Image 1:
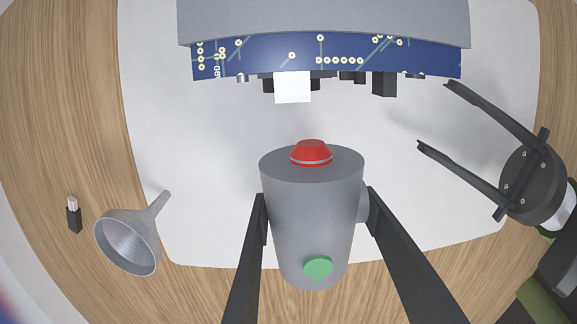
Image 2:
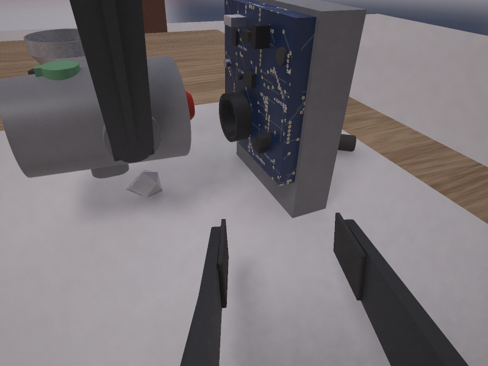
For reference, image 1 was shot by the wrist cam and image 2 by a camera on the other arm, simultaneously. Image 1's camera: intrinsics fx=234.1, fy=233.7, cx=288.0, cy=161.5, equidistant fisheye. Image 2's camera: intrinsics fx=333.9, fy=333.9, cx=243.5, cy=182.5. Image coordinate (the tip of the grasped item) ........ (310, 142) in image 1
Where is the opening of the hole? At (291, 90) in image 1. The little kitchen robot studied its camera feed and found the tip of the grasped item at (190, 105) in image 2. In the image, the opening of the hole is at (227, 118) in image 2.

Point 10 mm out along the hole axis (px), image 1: (292, 109)
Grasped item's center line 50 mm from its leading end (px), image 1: (312, 226)
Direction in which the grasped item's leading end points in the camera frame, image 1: [-0.07, -0.93, -0.37]
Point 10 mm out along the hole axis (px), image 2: (211, 120)
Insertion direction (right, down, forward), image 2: [0.91, -0.22, 0.36]
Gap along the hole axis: 24.3 mm
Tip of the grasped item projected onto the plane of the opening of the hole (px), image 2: (232, 99)
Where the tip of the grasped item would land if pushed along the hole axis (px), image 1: (309, 91)

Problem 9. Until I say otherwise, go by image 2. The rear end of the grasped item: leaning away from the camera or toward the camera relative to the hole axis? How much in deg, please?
Toward, 0.7°

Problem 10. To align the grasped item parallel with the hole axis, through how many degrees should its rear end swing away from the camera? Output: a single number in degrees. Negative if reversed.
0.7

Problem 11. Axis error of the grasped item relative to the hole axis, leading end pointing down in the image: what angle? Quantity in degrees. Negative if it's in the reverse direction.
-0.3

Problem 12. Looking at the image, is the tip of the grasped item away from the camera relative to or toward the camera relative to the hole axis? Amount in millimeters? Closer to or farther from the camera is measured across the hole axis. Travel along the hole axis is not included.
Toward, 12.6 mm
